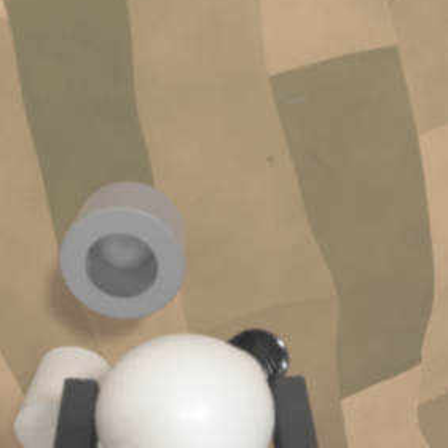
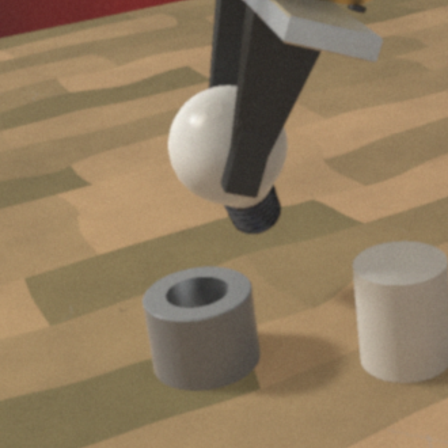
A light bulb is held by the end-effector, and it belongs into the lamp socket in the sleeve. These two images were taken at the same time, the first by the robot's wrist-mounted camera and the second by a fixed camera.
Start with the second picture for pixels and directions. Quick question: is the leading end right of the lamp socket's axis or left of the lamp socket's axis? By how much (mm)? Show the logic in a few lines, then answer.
Leading end at (256, 212), lamp socket at (197, 291)
Gap along the axis ≈ 5.4 mm
Pushed straight in, it lands at (258, 228)
Its miss has a component of 68.7 px right
Scale that way ≈ 3.33 px/mm
Offset = 68.7 / 3.33 = 20.6 mm
So: 20.6 mm right
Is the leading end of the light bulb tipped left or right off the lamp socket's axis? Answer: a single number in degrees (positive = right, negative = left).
10
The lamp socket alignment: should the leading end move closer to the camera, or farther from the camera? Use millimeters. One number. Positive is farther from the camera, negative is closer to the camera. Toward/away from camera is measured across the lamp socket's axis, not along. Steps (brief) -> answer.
The second picture: leading end at (256, 212), lamp socket at (197, 291)
The first picture: leading end at (259, 357), lamp socket at (121, 266)
Let g be the gap along the axis, d the offset away from the second picture's camera, and s the offset to the right in the second picture
s ≈ 20.6 mm
In the second picture it looks 21.6 mm out along the axis: 0.88 g + 0.47 d - 0.02 s = 21.6
In the first picture it looks 39.6 mm across the axis (right is positive): 0.99 d + 0.15 s = 39.6
Solving: g = 5.3 mm, d = 36.9 mm
So: -36.9
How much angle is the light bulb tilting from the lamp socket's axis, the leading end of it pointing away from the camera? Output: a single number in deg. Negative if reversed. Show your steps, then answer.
If it were straight, the light bulb would be seen about 66° from end-on
It's seen about 34° from end-on
Its back end leans 66 - 34 = 32° closer to the camera, so its leading end points farther from the camera
So: 32
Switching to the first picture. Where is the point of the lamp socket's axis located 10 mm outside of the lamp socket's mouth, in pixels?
(116, 285)
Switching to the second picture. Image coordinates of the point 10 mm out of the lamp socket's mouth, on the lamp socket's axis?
(192, 260)
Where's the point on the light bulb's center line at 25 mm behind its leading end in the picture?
(238, 169)
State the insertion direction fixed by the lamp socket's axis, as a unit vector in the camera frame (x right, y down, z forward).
[0.10, 0.93, 0.36]
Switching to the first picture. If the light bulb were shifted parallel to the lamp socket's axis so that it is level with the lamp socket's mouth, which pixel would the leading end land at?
(256, 345)
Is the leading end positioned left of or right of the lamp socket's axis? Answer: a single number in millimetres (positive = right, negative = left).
33.5
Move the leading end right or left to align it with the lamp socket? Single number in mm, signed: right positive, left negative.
-33.5
